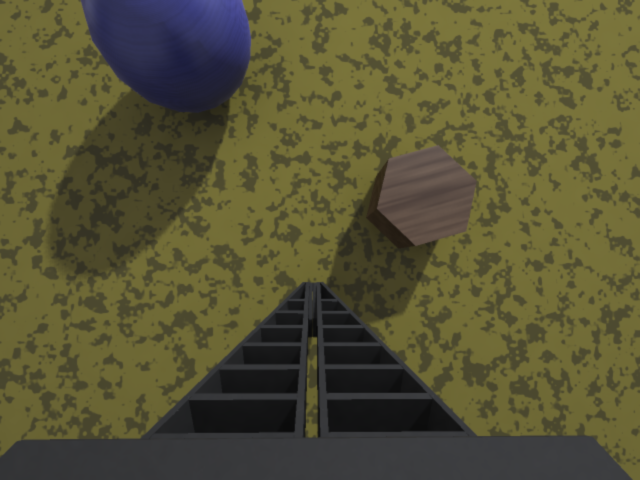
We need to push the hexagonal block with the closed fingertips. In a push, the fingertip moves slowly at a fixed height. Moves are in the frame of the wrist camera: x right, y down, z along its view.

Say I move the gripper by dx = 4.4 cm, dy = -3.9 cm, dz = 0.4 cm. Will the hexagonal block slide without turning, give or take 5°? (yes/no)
yes

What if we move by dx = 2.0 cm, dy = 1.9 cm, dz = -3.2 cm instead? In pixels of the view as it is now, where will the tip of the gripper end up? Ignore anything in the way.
(359, 348)

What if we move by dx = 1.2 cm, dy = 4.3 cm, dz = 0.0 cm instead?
(334, 370)
